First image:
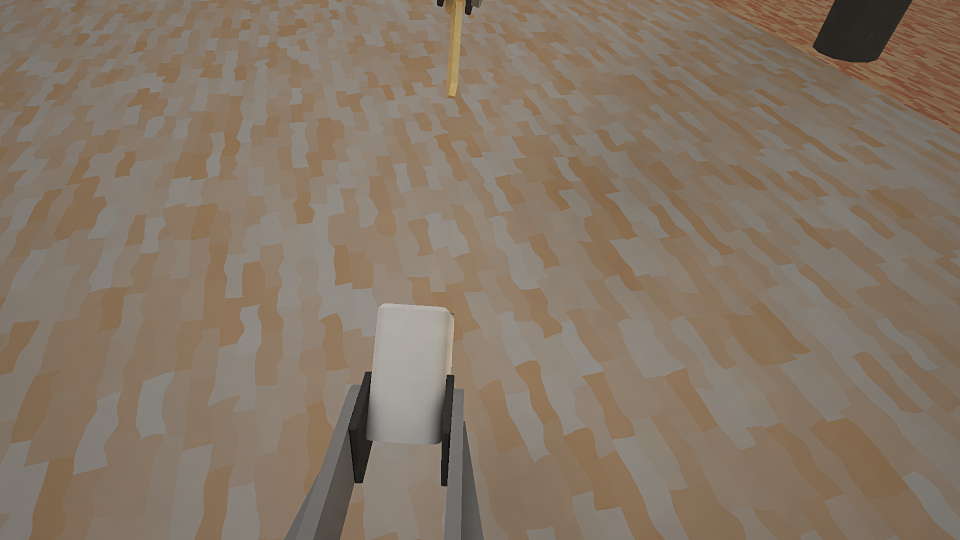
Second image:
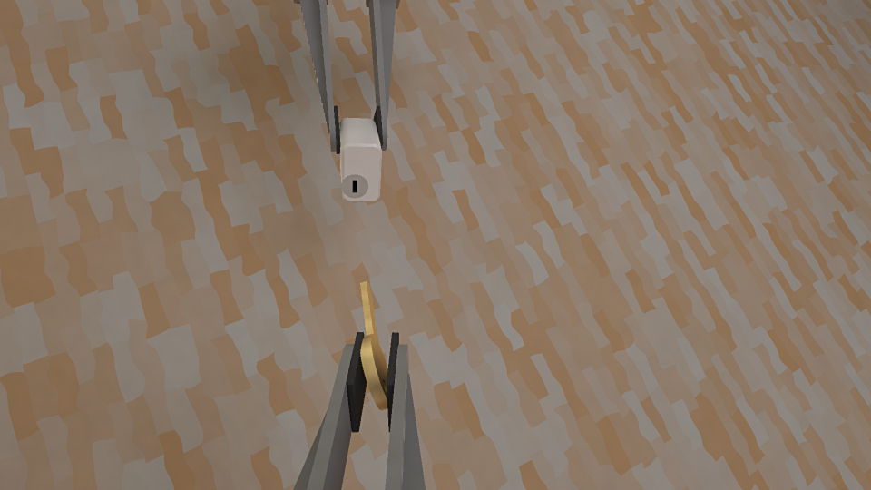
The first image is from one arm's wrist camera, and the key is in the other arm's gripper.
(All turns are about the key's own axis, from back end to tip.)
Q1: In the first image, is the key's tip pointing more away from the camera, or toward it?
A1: Toward

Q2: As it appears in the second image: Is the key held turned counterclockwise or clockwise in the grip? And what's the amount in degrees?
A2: Counterclockwise, 14°
